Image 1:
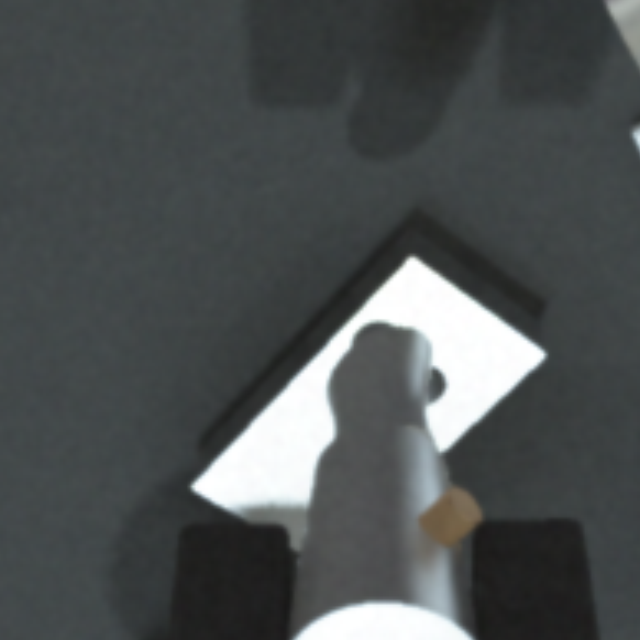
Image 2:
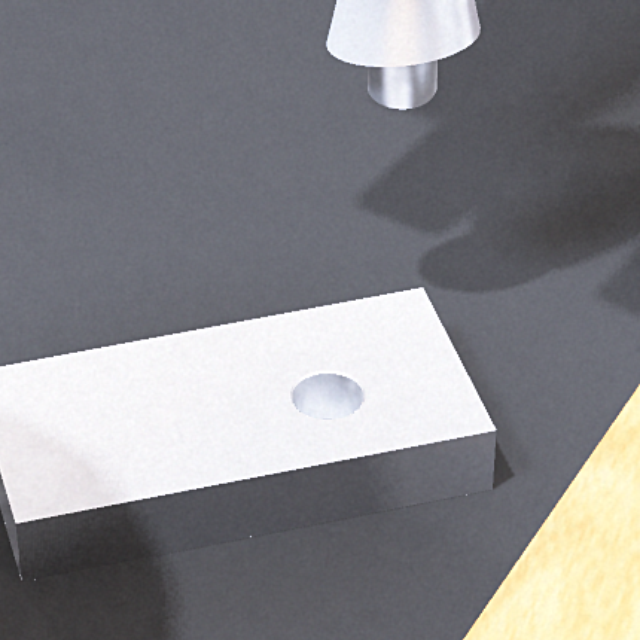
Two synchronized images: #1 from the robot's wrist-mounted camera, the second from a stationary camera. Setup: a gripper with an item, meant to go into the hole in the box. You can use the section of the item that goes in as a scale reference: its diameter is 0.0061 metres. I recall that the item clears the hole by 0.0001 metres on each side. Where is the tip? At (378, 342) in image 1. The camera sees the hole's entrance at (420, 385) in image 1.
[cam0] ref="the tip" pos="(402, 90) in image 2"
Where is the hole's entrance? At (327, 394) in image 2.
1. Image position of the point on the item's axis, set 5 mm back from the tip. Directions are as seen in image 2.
(403, 43)

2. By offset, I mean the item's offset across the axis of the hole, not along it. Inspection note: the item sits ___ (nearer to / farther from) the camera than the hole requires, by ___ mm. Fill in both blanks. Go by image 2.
Farther from, 19.0 mm

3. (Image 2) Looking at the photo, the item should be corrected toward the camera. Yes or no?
Yes

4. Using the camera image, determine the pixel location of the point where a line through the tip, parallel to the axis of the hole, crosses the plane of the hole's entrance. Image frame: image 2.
(397, 263)

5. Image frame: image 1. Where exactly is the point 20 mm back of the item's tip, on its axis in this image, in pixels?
(380, 459)

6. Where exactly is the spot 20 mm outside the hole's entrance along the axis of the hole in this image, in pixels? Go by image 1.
(424, 488)

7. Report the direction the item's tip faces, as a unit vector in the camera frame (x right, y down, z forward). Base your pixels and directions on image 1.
[0.00, -0.66, 0.75]

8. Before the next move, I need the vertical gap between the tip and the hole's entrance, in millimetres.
19.6

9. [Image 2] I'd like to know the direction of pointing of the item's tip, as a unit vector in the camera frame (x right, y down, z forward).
[0.07, 0.74, 0.67]

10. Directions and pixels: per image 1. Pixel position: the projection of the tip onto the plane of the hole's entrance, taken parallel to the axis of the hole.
(377, 245)

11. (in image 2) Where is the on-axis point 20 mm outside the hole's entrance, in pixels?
(328, 215)
